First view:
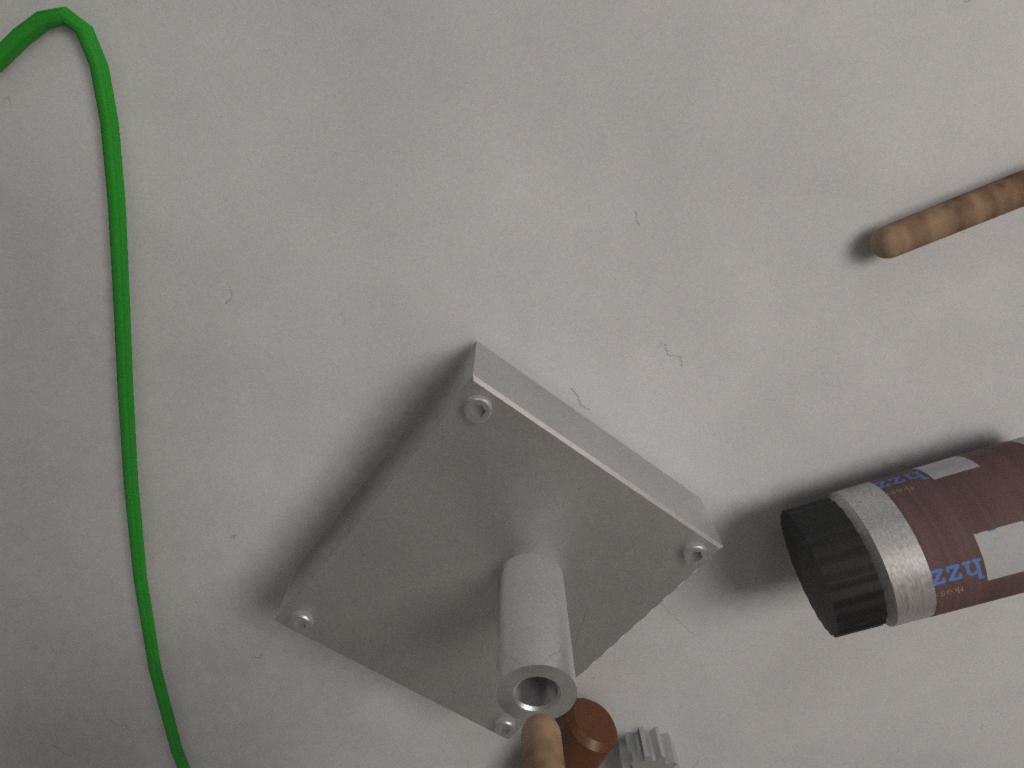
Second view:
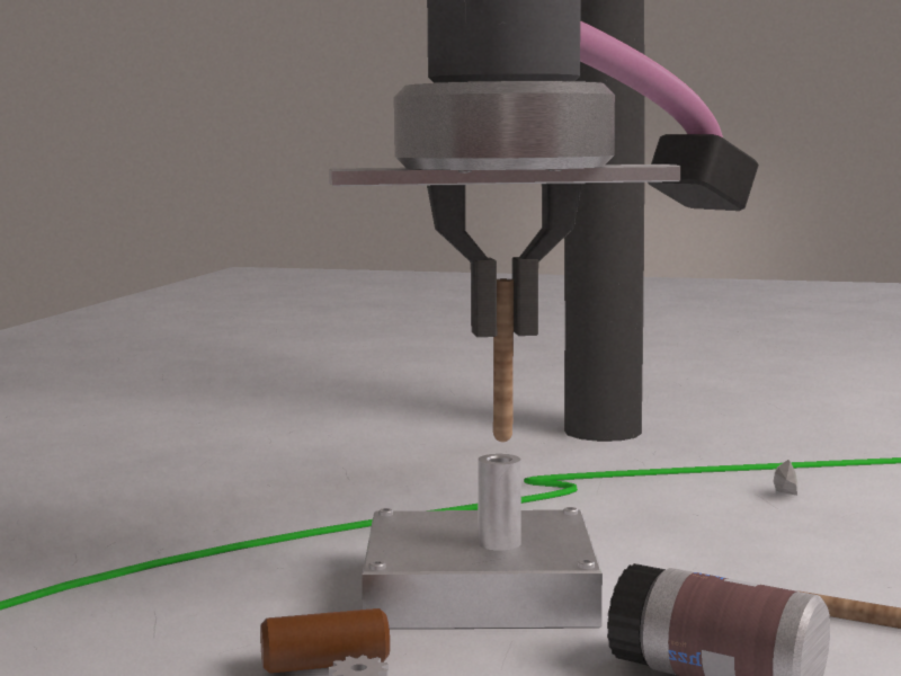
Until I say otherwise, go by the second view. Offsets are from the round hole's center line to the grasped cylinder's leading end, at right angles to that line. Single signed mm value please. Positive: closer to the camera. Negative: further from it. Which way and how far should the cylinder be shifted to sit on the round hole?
0.9

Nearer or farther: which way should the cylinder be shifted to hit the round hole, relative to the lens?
Nearer

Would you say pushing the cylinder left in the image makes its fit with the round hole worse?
No

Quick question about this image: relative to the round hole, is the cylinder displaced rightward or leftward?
It's displaced rightward.

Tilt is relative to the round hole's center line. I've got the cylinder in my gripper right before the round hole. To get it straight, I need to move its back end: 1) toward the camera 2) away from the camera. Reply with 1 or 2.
2
